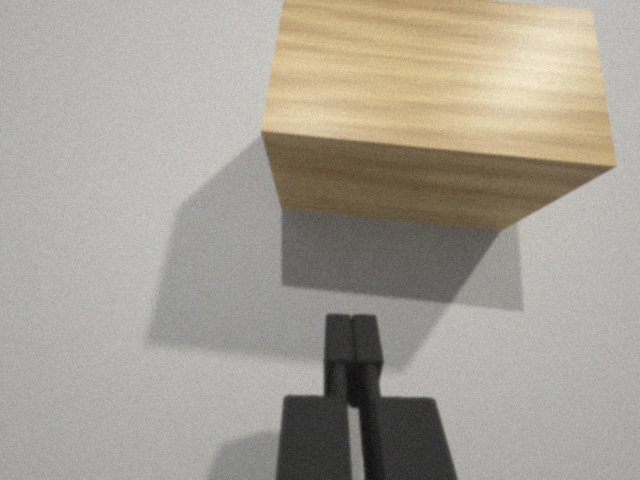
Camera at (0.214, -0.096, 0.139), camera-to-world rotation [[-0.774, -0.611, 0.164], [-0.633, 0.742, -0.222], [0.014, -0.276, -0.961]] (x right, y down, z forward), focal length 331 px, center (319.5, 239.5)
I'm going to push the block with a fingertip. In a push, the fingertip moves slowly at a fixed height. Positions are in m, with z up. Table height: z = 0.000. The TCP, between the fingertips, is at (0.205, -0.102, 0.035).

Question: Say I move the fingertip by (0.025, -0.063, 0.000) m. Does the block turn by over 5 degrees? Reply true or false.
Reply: false

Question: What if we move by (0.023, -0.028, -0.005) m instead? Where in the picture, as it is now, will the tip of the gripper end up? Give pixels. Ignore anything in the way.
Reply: (343, 229)
